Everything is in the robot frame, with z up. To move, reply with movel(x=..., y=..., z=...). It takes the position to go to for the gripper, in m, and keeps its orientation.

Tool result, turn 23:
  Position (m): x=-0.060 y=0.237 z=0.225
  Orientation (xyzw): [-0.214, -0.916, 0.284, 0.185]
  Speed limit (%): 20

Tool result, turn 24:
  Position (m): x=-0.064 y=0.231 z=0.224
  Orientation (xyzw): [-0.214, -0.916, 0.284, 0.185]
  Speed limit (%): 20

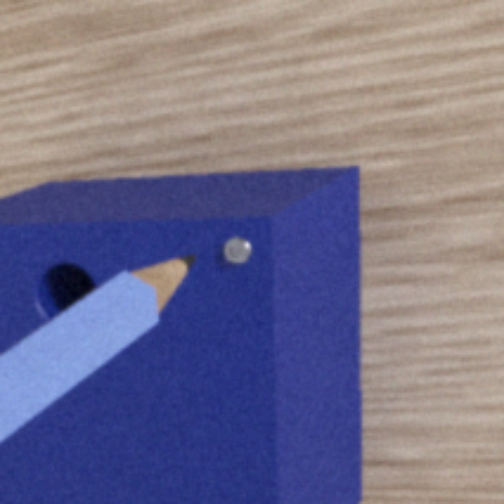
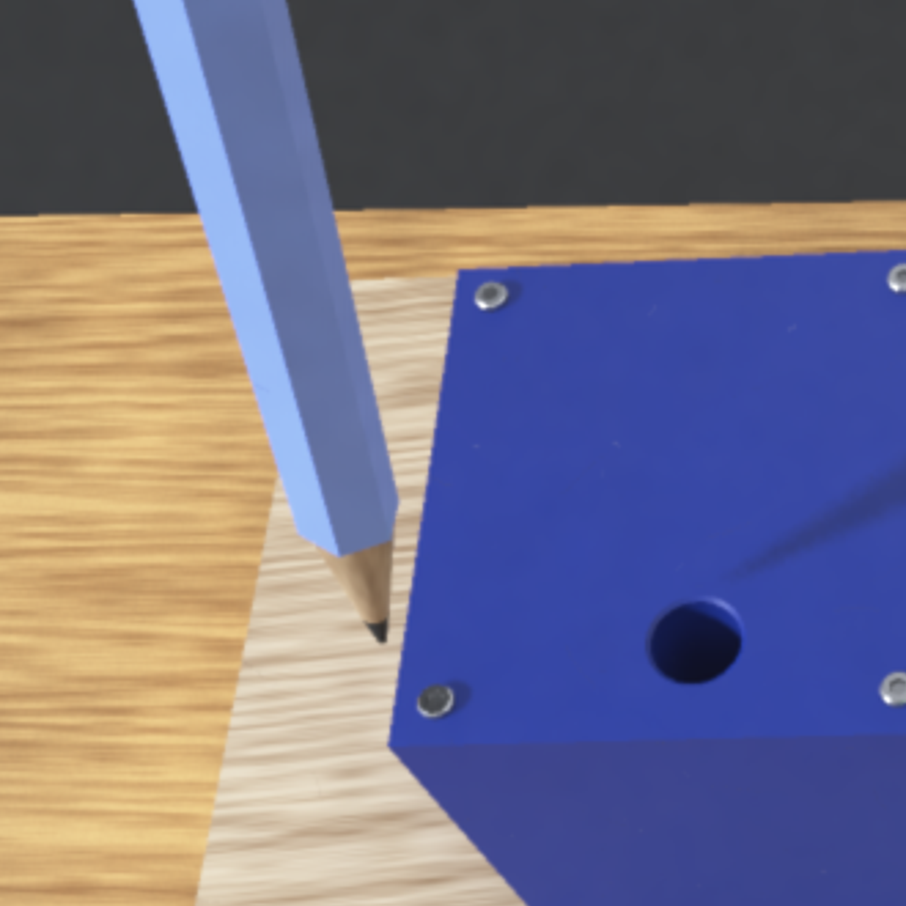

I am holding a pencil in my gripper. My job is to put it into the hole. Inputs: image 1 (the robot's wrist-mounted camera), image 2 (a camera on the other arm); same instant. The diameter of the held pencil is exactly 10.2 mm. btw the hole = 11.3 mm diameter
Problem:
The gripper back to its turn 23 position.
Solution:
movel(x=-0.060, y=0.237, z=0.225)
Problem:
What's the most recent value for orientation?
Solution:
[-0.214, -0.916, 0.284, 0.185]
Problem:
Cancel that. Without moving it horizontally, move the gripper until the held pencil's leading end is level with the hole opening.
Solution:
movel(x=-0.064, y=0.231, z=0.203)
